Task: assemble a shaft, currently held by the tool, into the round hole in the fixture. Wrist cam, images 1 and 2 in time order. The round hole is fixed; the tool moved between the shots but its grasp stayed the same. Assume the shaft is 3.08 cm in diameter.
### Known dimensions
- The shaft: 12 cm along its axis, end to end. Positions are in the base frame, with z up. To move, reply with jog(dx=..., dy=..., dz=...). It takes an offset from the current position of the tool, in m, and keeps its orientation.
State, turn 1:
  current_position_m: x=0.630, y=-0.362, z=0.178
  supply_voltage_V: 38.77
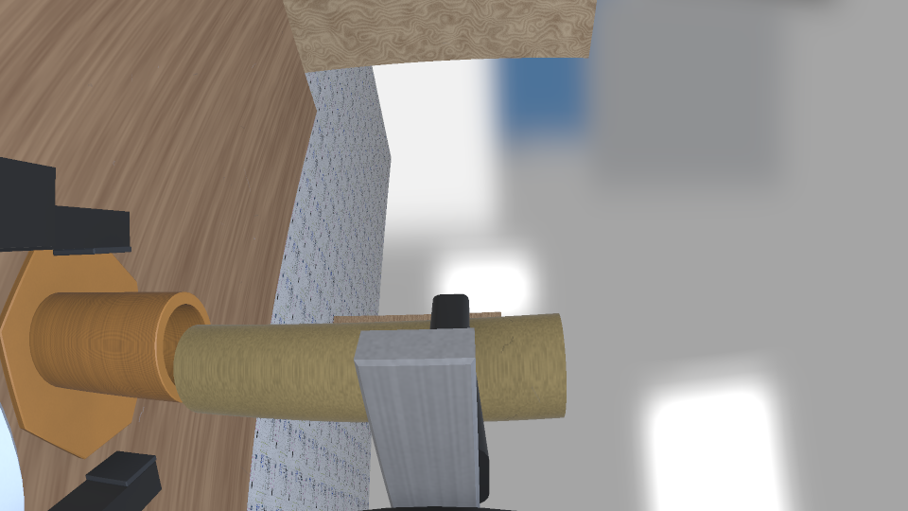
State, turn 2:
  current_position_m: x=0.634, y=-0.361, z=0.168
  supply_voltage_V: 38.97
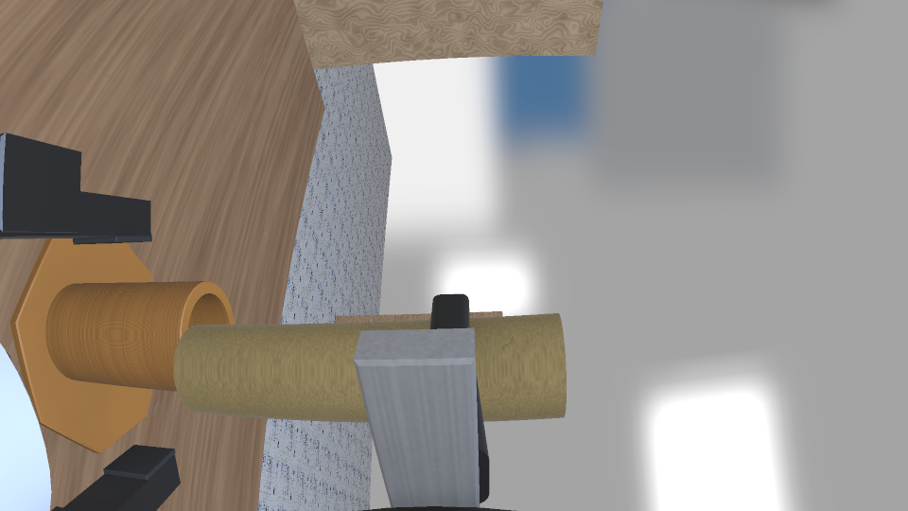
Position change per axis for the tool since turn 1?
x=0.004, y=0.001, z=-0.010

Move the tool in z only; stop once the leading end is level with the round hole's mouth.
jog(dx=0.000, dy=0.000, dz=-0.003)

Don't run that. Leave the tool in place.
jog(dx=0.000, dy=0.000, dz=0.000)

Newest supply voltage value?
38.97 V
